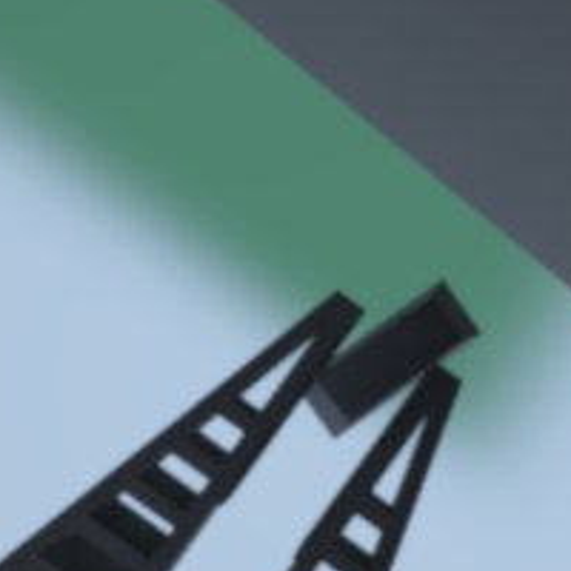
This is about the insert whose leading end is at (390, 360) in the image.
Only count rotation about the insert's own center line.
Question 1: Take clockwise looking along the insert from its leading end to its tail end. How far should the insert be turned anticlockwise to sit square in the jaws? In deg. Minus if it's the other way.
18

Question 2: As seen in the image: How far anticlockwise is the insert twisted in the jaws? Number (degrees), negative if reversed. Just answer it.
-18

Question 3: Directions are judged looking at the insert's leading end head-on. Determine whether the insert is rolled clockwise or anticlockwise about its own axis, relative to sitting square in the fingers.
Clockwise

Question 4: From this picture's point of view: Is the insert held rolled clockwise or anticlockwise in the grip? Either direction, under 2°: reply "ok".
Clockwise

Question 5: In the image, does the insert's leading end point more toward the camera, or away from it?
Toward
